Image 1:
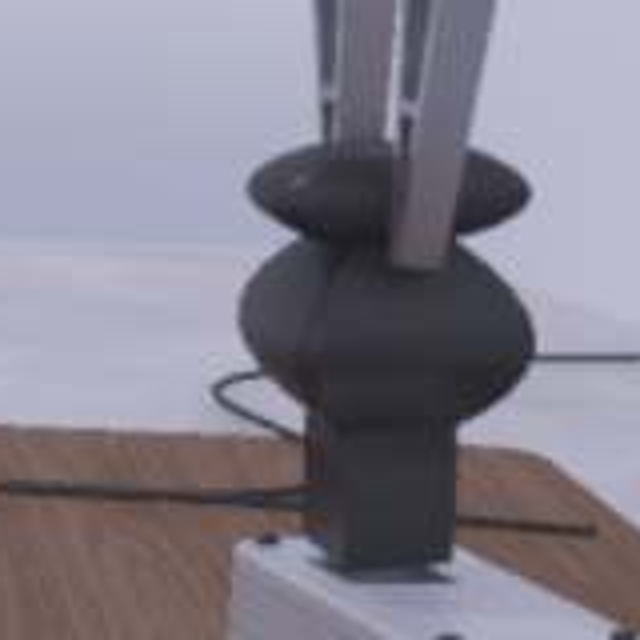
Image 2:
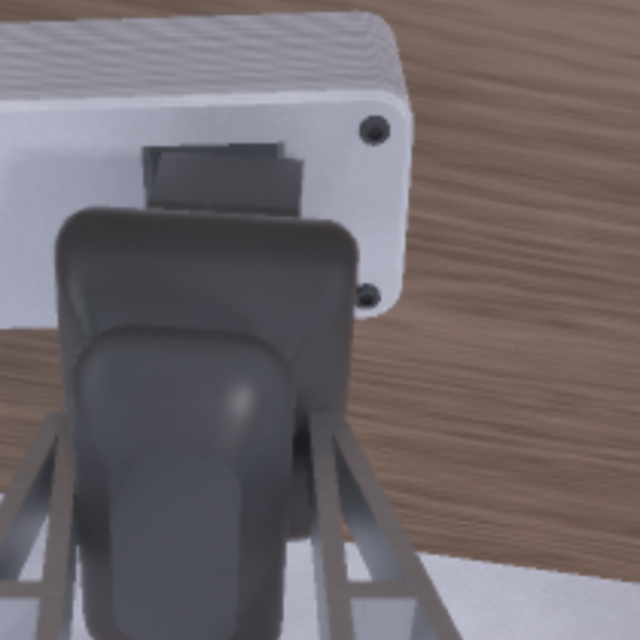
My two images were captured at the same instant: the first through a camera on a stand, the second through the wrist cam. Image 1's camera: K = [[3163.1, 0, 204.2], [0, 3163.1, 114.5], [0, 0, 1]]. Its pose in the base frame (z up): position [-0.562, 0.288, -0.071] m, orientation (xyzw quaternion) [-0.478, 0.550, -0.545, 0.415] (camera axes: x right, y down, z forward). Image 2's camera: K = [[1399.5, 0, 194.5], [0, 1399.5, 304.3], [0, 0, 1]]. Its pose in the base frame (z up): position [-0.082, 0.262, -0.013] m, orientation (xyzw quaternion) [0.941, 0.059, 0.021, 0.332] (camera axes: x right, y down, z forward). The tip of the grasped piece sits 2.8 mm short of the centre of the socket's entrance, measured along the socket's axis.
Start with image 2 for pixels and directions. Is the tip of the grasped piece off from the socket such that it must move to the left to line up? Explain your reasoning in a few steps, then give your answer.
Tip at [232, 213], socket at [214, 203]
Gap along the axis ≈ 2.8 mm
Pushed straight in, it lands at [231, 202]
Its miss has a component of 16.9 px to the right
Scale that way ≈ 7.05 px/mm
Offset = 16.9 / 7.05 = 2.4 mm
Answer: Yes
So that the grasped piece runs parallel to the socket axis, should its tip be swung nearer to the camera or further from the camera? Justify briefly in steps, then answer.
If it were straight, the grasped piece would be seen about 35° from end-on
It's seen about 31° from end-on
Its rear end leans 35 - 31 = 4° nearer to the camera, so its tip points further from the camera
Answer: Nearer
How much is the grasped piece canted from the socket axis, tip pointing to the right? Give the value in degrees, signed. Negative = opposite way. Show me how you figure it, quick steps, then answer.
Tip at [232, 213]
50 mm back along its center line: [193, 442]
If it were straight, that would be at [241, 470]
The difference has a component of 46.7 px to the left
At about 8.96 px/mm, that's 46.7 / 8.96 = 5.2 mm
Its rear end leans asin(5.2 / 50) = 6° that way, so its tip points to the right
Answer: 6
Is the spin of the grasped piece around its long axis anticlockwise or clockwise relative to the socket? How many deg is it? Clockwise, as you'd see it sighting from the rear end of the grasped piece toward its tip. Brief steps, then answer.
Across its tip, its midline runs from [167, 210] to [297, 217]
Matched to the socket, that would run from [167, 212] to [297, 215]
So it's rolled about 2° clockwise
Answer: 2° clockwise
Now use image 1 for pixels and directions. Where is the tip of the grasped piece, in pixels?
[376, 550]
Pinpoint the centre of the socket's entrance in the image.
[382, 570]
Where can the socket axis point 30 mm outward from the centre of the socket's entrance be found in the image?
[394, 390]
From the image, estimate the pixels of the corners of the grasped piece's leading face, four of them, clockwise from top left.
[305, 538], [407, 529], [449, 563], [344, 573]
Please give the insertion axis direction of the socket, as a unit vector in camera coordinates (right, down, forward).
[-0.06, 1.00, 0.06]
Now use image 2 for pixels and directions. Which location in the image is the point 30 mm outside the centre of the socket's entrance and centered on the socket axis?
[217, 340]
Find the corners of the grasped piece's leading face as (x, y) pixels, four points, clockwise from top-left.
[166, 152], [300, 159], [294, 272], [167, 265]
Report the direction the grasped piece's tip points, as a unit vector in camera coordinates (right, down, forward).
[0.11, -0.56, 0.82]
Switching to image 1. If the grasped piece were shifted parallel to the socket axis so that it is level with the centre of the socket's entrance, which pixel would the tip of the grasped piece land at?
[375, 567]
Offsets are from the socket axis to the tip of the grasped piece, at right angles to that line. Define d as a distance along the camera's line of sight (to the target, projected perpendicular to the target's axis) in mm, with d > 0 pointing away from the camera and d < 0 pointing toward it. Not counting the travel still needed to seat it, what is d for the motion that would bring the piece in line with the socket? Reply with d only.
-2.1
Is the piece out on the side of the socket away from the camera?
Yes
